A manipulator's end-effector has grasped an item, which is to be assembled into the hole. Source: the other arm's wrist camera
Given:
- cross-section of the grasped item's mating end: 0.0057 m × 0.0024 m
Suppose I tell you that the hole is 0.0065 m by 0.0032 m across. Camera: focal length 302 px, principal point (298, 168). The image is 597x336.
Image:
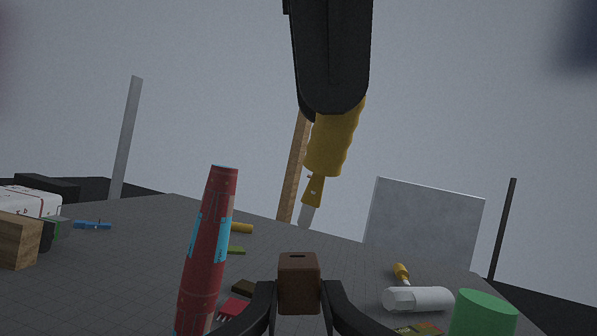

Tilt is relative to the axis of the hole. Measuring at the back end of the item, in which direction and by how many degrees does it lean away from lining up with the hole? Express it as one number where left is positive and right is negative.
-14°
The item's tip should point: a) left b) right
b
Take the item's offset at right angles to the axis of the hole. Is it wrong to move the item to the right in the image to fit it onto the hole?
Yes
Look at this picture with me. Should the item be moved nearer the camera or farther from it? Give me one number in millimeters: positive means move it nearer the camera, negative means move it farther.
+3.4 mm
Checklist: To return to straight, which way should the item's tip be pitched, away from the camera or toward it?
The tip should be pitched 27° toward the camera.
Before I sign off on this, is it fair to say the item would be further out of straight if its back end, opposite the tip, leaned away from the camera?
No
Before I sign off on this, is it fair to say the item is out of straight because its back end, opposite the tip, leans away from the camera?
No
